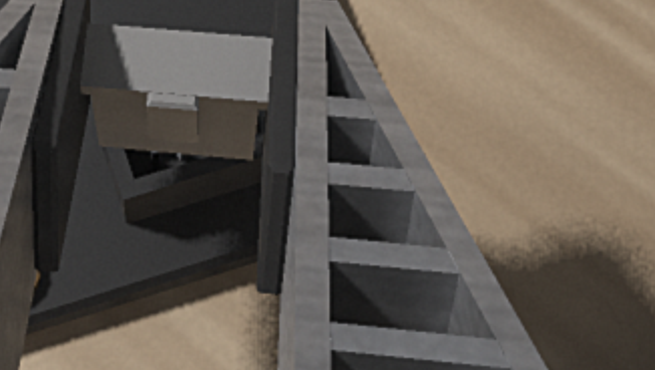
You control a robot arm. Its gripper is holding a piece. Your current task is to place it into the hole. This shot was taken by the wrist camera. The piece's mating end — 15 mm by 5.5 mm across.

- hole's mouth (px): x=195, y=132
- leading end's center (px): x=177, y=127
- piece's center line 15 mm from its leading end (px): x=176, y=72
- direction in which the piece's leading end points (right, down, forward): [0.08, 0.45, 0.89]
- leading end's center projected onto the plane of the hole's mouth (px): x=178, y=156
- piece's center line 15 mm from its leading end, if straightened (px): x=176, y=72
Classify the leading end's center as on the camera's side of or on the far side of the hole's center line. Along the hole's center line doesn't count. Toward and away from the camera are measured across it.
camera's side
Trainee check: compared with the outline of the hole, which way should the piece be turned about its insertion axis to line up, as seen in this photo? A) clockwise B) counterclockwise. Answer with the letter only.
B
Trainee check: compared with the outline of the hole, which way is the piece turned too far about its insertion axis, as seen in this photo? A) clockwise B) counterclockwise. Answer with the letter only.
A
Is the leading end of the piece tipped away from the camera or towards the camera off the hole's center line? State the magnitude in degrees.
0°
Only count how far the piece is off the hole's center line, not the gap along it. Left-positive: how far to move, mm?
-2 mm
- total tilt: 0°
